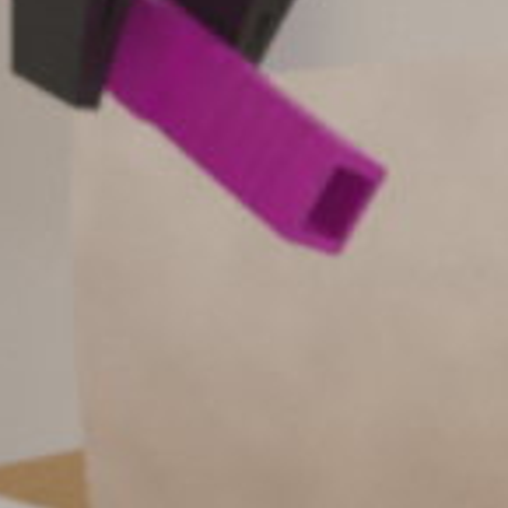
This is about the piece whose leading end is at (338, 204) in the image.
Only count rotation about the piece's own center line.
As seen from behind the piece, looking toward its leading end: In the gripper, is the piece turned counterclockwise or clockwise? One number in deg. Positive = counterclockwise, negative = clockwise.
13.1

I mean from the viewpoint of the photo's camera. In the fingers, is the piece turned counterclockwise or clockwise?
clockwise
